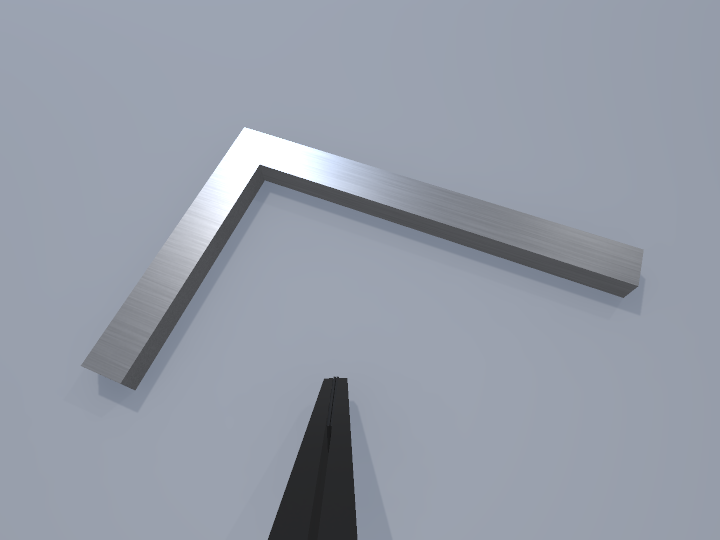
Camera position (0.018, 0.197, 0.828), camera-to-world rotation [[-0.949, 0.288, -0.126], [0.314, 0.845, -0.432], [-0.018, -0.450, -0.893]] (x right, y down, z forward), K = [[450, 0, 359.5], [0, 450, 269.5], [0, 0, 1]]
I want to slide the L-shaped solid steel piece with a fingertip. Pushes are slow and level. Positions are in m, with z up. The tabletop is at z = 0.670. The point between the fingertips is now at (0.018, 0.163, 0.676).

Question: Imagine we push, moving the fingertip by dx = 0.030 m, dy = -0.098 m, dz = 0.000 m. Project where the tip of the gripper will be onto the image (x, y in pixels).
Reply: (201, 187)

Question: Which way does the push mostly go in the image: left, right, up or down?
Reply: up

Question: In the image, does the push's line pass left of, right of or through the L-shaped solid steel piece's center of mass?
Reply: Left of it

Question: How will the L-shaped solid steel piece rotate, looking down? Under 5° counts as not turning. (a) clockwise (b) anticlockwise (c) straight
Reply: a
